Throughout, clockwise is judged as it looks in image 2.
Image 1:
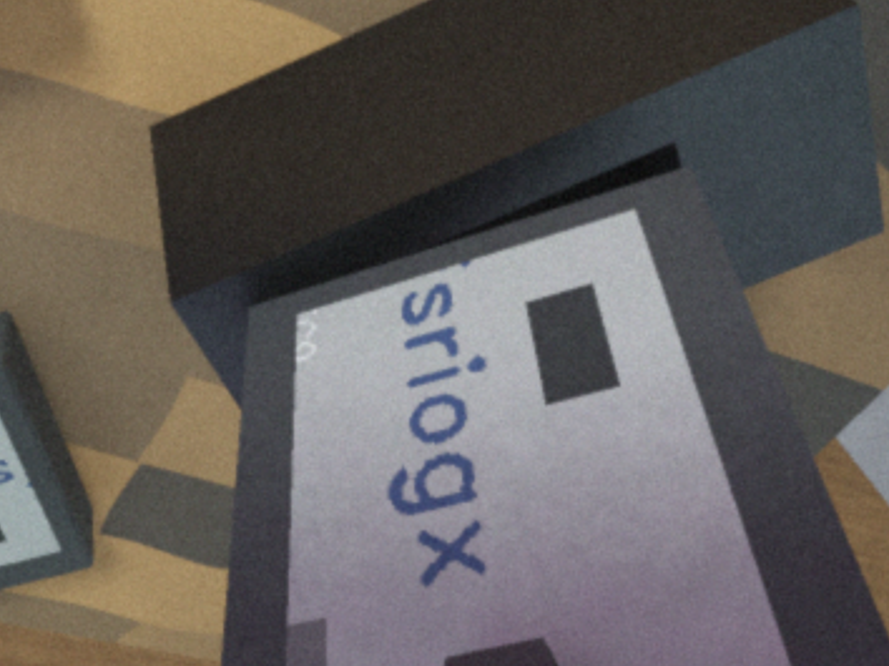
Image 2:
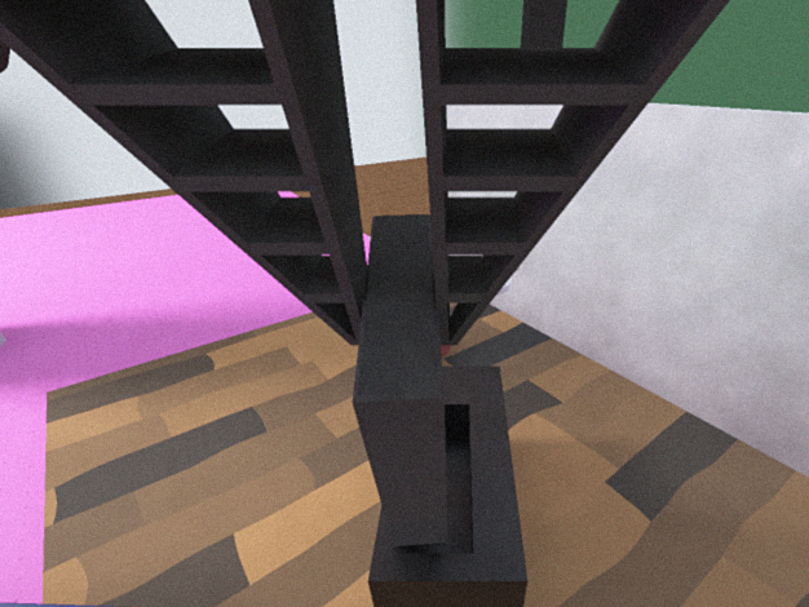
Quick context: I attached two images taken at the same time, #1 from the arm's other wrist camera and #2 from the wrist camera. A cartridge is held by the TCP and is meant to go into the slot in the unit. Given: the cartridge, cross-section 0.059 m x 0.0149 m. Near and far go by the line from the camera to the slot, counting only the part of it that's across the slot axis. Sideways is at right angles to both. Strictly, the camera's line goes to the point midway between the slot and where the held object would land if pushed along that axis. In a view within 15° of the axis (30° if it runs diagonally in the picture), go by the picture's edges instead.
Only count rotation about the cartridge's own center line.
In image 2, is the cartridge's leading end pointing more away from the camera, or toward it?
away

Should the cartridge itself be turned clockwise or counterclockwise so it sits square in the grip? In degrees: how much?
clockwise, 5 degrees
